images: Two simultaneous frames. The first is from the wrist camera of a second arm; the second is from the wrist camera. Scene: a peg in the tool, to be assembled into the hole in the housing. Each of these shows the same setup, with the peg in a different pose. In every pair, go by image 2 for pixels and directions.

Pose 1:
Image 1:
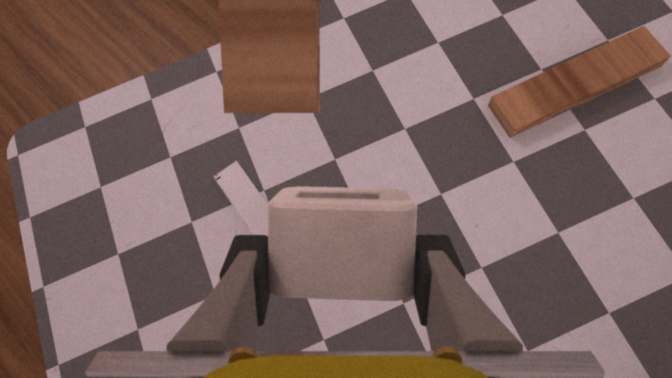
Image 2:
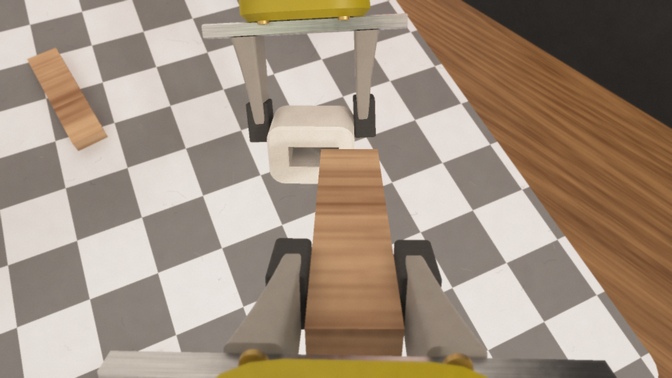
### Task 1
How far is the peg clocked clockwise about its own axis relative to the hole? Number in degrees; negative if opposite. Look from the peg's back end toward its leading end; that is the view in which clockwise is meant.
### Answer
0.0

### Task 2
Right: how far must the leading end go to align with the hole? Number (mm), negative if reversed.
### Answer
-15.0

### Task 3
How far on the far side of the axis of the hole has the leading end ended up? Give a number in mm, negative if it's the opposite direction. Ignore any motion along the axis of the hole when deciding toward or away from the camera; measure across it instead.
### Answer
-12.4

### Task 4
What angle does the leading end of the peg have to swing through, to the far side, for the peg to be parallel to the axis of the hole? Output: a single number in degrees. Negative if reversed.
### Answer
-2.8

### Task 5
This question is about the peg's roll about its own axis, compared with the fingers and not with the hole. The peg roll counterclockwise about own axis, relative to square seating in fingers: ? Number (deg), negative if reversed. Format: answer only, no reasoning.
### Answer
0.0
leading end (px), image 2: [349, 160]
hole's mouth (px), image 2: [313, 157]
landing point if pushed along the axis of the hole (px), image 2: [349, 135]
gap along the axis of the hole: 22.4 mm

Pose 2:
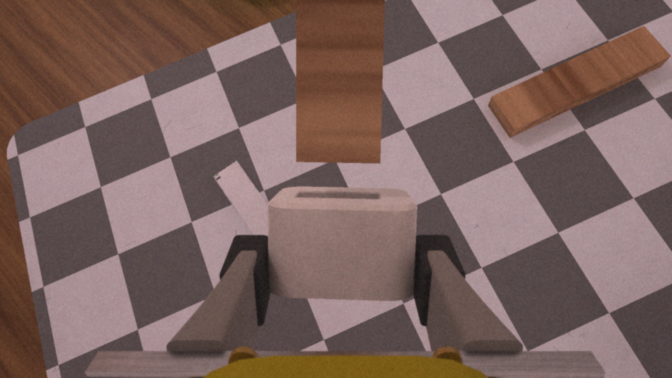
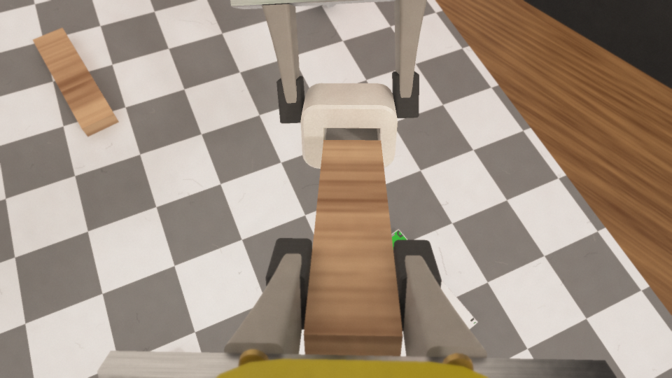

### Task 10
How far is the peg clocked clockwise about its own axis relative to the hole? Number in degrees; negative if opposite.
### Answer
0.0

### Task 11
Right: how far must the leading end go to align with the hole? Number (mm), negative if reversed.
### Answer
0.0

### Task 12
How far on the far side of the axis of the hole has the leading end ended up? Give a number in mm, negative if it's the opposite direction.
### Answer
0.0

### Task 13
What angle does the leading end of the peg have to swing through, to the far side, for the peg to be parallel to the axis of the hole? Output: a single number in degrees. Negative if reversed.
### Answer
0.0

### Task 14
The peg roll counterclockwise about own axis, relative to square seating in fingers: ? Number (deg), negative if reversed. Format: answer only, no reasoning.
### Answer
0.0
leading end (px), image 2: [352, 151]
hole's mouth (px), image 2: [352, 139]
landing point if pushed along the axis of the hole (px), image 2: [352, 139]
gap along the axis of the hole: 9.4 mm

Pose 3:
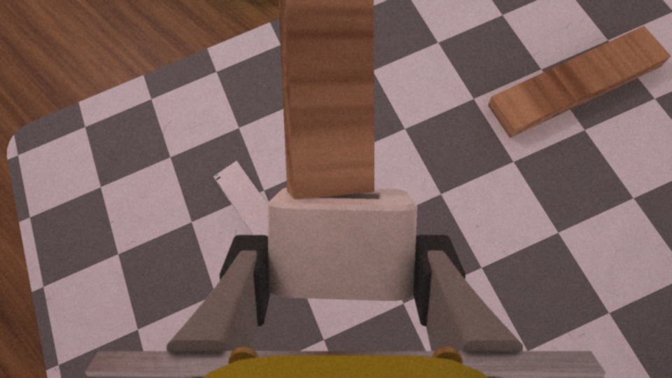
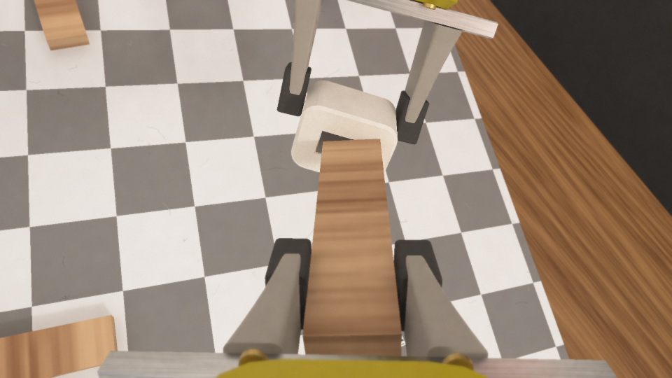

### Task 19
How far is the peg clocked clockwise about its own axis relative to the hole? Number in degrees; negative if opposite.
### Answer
-20.2

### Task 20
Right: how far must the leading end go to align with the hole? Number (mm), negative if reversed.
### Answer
-2.3

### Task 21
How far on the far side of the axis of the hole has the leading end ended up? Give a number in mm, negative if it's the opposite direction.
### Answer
-0.3

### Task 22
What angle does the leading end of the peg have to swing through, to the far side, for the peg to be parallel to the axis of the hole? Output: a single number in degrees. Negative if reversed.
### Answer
-2.8

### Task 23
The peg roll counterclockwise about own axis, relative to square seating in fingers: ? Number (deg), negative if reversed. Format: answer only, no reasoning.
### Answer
3.5
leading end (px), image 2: [352, 151]
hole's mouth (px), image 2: [346, 149]
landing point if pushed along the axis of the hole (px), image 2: [352, 149]
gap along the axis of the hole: 0.9 mm

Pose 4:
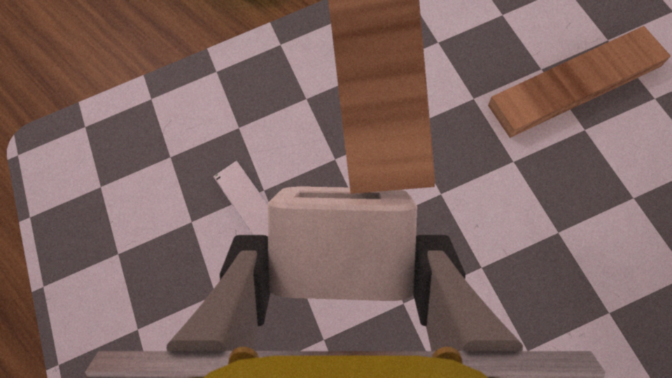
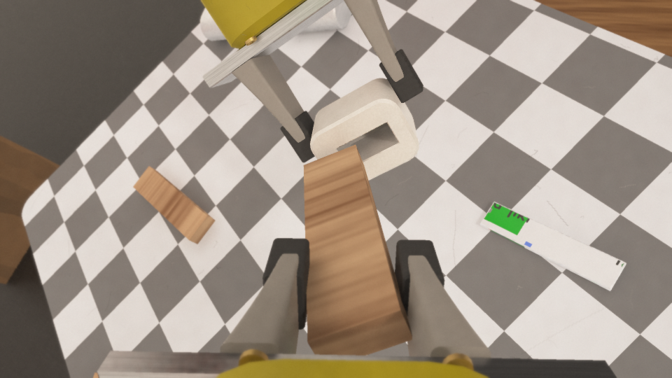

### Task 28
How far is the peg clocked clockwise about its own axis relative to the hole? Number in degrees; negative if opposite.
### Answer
9.8

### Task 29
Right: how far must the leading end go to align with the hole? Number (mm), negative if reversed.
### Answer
13.0

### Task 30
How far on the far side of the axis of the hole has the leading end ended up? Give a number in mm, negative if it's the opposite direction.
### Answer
7.6

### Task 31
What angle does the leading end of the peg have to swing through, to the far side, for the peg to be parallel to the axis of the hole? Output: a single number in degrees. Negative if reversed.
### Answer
-4.0

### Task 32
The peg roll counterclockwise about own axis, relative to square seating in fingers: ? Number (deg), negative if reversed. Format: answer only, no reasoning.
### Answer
21.6
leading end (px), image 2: [333, 165]
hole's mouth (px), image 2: [367, 146]
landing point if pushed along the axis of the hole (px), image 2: [334, 162]
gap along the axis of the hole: 2.5 mm

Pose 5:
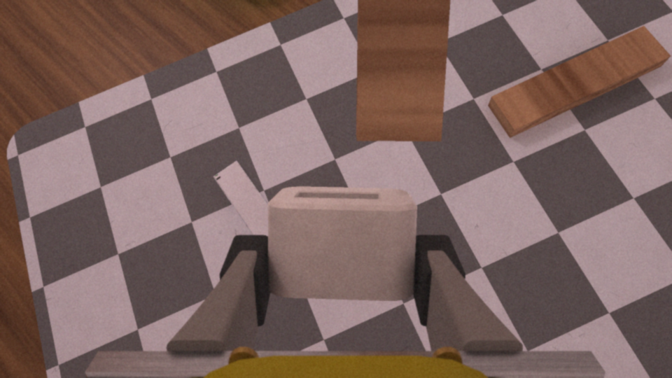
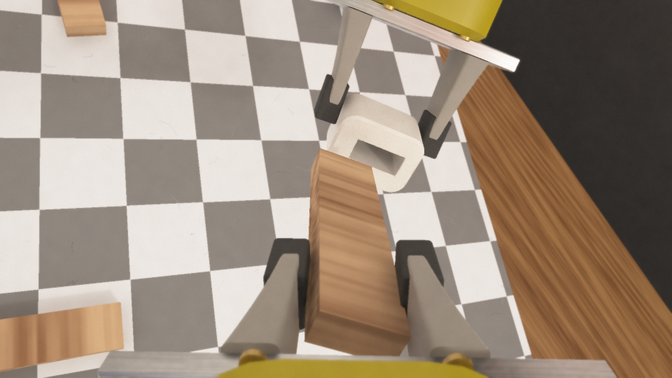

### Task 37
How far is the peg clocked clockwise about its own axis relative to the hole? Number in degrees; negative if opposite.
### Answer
-1.8

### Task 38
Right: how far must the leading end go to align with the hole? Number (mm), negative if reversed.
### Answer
14.9

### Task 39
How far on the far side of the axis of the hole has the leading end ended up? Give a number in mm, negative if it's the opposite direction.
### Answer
-5.5

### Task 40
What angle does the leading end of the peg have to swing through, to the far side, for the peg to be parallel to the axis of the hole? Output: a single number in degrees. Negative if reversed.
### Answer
-6.8

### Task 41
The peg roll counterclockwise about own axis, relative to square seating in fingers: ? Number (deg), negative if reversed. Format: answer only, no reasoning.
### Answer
-21.8
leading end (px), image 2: [341, 167]
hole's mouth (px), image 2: [376, 158]
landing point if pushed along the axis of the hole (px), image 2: [342, 148]
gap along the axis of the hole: 15.9 mm

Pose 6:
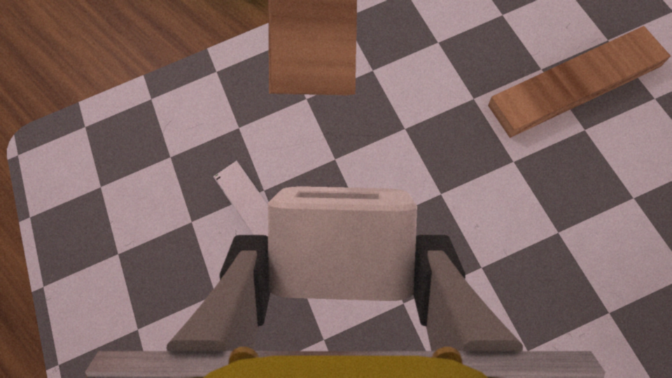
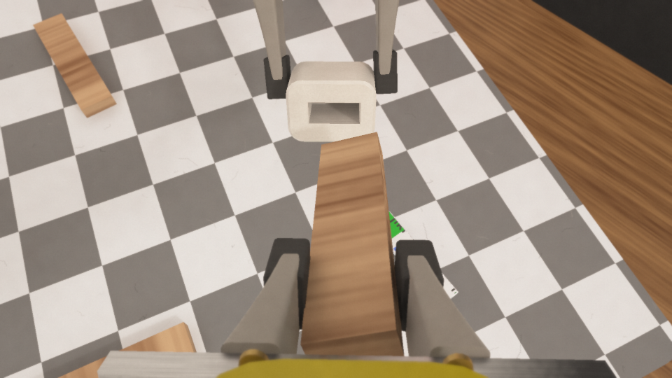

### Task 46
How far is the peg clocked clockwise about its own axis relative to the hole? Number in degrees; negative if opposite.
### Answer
-15.1

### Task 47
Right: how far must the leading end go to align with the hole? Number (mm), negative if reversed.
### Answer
-7.9

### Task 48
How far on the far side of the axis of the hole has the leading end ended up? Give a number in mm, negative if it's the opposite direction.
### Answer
1.7

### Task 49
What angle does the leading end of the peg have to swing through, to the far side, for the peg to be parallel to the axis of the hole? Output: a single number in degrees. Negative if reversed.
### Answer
0.0

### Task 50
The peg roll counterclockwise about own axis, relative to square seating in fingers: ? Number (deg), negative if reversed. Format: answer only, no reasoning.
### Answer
15.1
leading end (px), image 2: [352, 148]
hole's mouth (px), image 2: [334, 113]
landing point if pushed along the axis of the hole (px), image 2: [352, 117]
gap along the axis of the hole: 27.4 mm
